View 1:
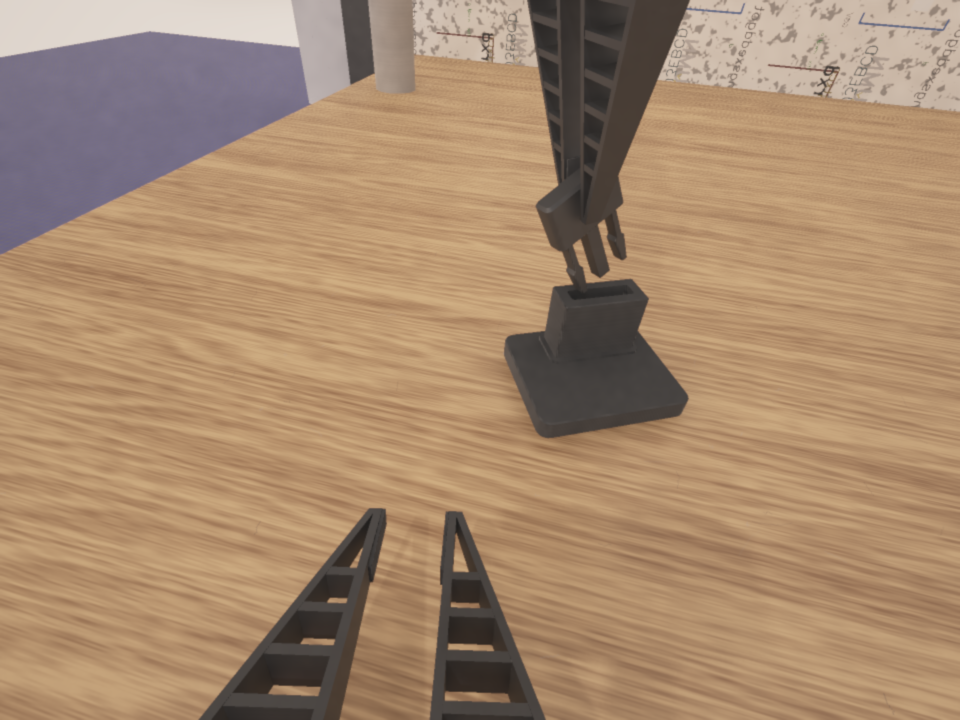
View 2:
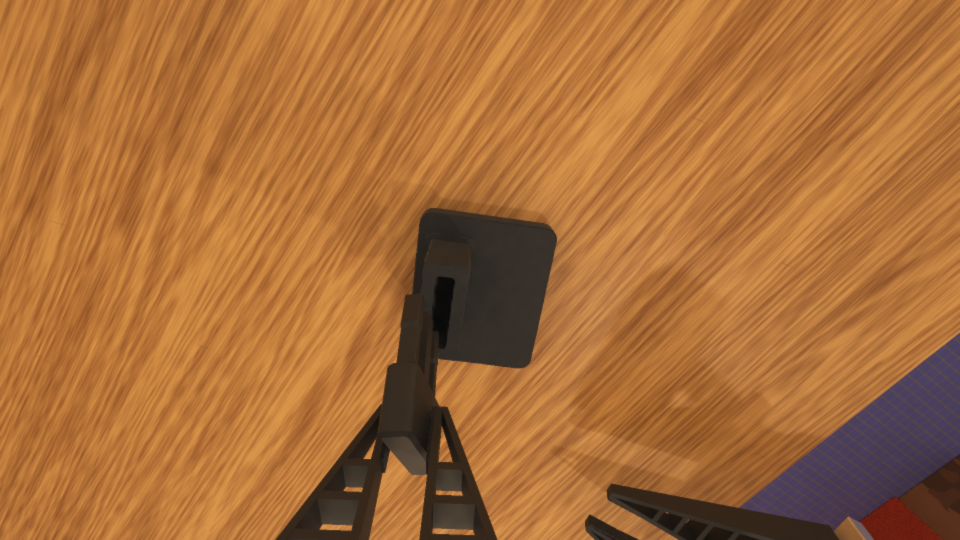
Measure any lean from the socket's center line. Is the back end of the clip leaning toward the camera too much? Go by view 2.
No
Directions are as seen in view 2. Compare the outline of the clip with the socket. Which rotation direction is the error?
Counterclockwise
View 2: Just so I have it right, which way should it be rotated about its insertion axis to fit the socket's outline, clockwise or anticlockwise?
Clockwise
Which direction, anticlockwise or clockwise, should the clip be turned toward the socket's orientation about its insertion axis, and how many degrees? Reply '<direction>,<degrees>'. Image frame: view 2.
clockwise,17
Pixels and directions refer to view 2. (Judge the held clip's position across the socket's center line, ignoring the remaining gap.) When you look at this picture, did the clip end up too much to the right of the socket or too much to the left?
left
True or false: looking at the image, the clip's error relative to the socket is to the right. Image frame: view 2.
False
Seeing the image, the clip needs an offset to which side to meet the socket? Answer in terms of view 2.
The right
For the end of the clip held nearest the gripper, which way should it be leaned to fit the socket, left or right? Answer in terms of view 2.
left
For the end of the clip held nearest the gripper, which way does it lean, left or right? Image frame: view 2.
right
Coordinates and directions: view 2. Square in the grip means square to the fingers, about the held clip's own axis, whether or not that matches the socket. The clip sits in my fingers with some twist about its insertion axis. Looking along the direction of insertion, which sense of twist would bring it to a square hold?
Clockwise
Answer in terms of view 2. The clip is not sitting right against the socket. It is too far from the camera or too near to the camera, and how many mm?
Too near to the camera, by 0.8 mm.
